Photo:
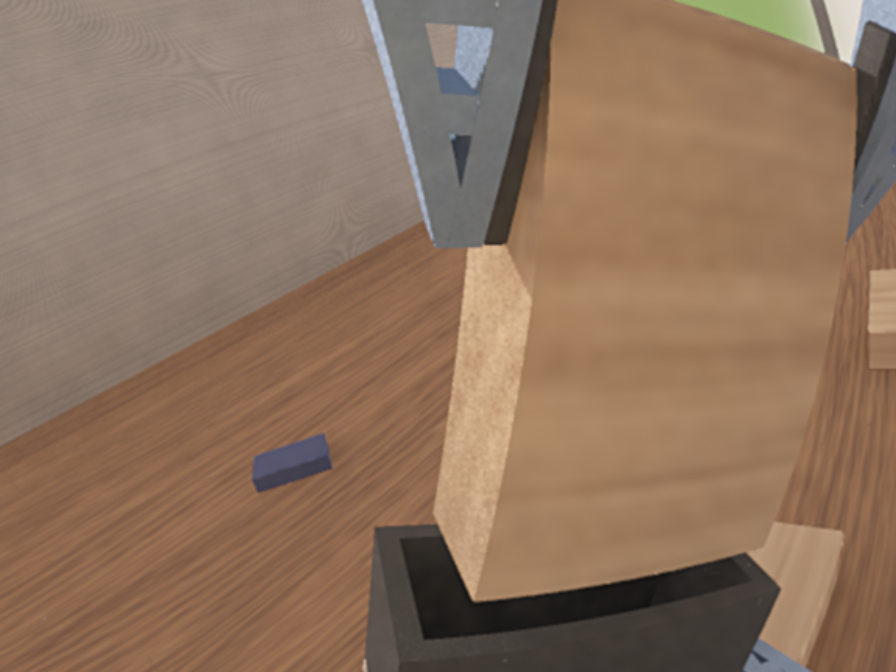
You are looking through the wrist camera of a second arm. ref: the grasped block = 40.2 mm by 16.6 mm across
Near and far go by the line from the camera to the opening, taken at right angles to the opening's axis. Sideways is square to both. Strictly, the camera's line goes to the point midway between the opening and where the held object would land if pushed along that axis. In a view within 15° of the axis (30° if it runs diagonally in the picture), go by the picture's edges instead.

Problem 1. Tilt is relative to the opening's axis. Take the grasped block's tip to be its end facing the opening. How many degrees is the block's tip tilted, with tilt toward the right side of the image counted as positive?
-2°

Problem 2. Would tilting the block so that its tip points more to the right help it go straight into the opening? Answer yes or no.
yes

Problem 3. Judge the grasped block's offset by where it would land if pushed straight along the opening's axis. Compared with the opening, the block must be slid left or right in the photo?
Left

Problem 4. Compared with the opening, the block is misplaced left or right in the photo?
Right

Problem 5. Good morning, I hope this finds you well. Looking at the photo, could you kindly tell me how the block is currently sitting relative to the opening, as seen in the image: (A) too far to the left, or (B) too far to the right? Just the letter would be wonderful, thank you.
B

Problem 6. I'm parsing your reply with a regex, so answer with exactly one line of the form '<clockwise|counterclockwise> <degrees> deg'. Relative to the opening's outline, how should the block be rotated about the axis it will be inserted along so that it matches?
clockwise 3 deg

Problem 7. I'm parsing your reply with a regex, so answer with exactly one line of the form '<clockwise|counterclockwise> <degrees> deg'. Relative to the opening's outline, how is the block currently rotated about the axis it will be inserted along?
counterclockwise 3 deg
